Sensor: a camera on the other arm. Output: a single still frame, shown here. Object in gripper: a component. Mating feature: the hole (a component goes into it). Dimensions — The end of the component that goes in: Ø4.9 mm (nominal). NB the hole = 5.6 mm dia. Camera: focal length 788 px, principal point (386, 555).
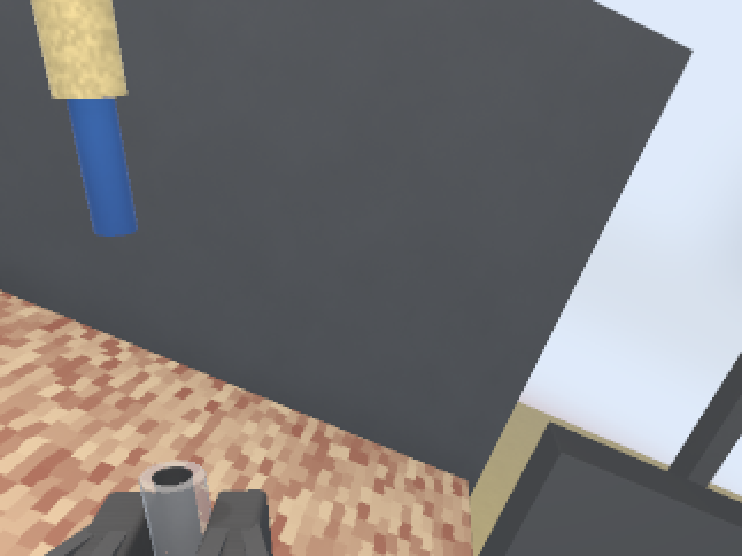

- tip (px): (116, 231)
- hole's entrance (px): (172, 475)
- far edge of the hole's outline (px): (170, 467)
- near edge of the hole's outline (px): (174, 485)
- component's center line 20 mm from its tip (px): (76, 22)
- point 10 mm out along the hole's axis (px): (160, 412)
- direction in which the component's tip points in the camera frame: [0.01, 0.82, 0.57]
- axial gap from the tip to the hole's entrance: 35.2 mm
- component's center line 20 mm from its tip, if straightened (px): (76, 22)
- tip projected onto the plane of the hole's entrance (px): (166, 494)
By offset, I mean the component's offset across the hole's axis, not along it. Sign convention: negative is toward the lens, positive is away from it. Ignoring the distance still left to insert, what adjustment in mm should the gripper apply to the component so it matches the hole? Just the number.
5.4
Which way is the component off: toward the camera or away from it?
Toward the camera, 5.4 mm.
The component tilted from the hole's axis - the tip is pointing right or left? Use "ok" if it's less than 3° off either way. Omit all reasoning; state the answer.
ok
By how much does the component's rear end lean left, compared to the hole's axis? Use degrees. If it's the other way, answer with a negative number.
0
